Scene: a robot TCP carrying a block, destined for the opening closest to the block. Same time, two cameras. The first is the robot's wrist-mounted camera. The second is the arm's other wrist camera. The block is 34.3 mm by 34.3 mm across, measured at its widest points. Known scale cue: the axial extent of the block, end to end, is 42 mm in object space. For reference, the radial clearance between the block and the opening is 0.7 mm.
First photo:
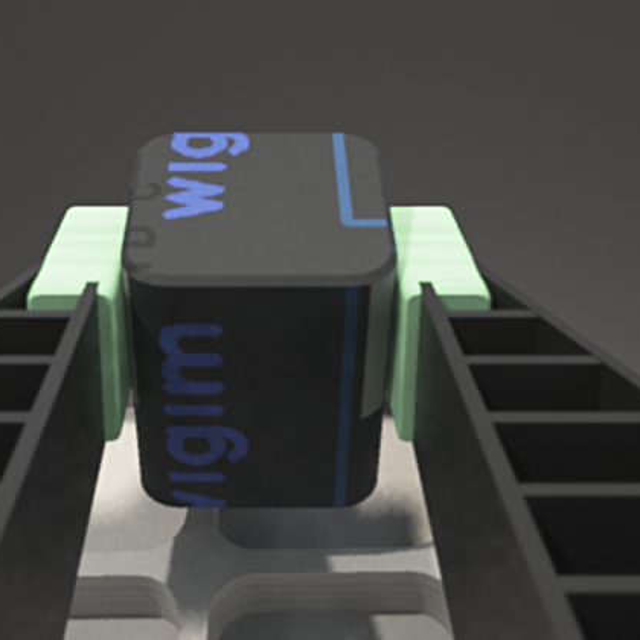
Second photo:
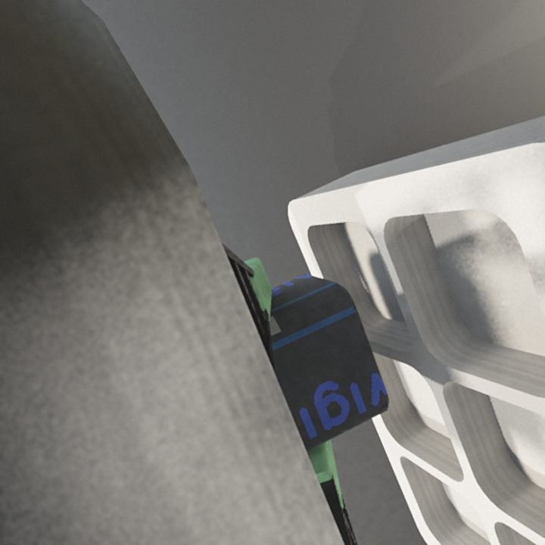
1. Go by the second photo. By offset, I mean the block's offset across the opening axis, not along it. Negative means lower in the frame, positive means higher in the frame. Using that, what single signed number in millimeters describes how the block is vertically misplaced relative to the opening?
-10.4 mm
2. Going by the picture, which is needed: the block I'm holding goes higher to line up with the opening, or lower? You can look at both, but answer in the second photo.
higher
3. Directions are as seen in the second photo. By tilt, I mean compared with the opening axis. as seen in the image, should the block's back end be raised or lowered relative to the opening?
it should be lowered.
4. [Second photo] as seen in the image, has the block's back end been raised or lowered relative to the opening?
it's been raised.
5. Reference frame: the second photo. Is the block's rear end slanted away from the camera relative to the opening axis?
Yes
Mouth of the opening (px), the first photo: x=327, y=448
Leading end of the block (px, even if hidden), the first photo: x=259, y=423
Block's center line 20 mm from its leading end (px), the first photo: x=259, y=324
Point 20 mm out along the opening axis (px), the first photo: x=327, y=366
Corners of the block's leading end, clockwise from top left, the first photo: x=160, y=351, x=357, y=351, x=373, y=507, x=144, y=507
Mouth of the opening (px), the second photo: x=354, y=285
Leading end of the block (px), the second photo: x=345, y=335
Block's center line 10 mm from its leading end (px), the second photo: x=311, y=351
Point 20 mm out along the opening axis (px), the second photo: x=291, y=319
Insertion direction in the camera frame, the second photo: [0.85, -0.44, 0.28]
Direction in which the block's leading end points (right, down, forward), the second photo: [0.90, -0.39, 0.18]
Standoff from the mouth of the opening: 0.0087 m
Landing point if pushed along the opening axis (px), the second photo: x=371, y=320
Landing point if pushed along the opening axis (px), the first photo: x=261, y=457
